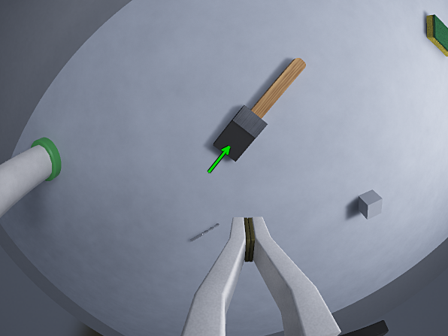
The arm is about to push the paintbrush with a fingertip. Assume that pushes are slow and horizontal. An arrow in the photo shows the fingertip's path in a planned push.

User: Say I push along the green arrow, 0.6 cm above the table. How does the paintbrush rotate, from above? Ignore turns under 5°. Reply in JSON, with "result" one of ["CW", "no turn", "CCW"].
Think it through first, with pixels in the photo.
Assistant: The push goes from (209, 171) to (228, 147).
In the photo, it goes mostly up.
The center of mass is at (256, 113).
The push's line passes through the center of mass.
Pushing up, through the center of mass, slides it with almost no turn.
Answer: {"result": "no turn"}
